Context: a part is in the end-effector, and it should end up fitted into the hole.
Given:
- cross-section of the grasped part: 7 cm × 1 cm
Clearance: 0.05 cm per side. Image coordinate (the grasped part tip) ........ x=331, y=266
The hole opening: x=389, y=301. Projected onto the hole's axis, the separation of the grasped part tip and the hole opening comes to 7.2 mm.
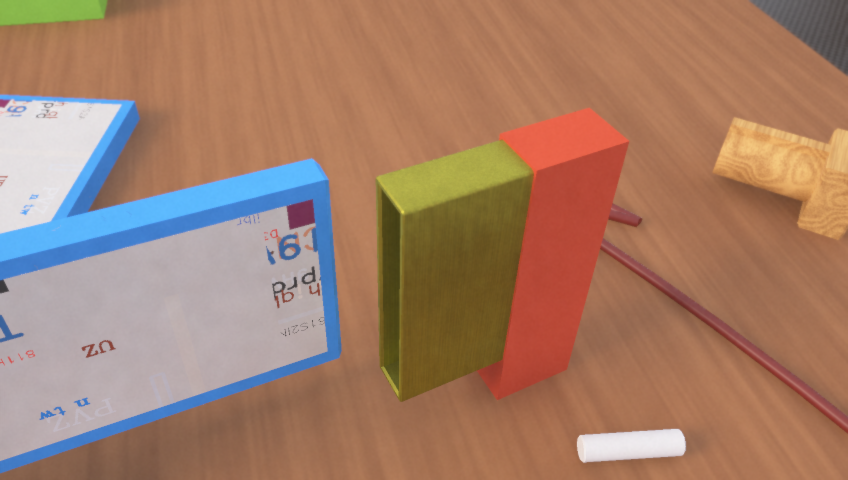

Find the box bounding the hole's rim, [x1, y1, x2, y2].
[378, 187, 399, 394]
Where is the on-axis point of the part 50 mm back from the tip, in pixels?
x=153, y=318
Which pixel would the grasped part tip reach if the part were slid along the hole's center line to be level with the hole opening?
x=354, y=258
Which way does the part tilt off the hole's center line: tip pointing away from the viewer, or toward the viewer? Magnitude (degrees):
Toward, 1 degree
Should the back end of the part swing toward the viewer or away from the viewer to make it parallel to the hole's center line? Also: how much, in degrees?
Toward, 1 degree
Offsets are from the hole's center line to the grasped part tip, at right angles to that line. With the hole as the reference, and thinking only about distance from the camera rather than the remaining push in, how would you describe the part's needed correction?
Closer to the camera
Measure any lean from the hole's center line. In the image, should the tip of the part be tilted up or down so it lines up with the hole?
up
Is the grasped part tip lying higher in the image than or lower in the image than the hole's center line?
Higher
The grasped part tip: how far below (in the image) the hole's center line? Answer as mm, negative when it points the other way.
-14.6
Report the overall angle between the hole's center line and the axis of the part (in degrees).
2 degrees
